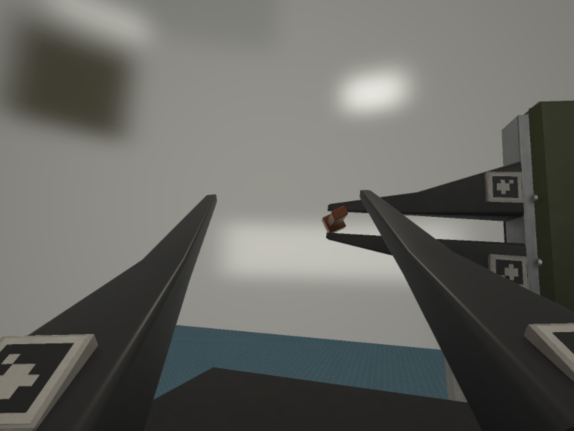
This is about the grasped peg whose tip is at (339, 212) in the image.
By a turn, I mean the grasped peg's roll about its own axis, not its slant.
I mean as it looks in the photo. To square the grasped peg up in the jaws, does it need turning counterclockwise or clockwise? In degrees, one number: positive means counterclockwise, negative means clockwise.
-28.6

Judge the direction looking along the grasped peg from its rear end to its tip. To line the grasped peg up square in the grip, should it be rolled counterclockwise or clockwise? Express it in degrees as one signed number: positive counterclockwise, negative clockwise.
+28.6

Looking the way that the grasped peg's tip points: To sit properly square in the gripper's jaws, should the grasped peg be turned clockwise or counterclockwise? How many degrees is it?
Counterclockwise, 28.6°

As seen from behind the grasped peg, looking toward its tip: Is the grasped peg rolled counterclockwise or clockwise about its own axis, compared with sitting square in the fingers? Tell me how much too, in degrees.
Clockwise, 28.6°
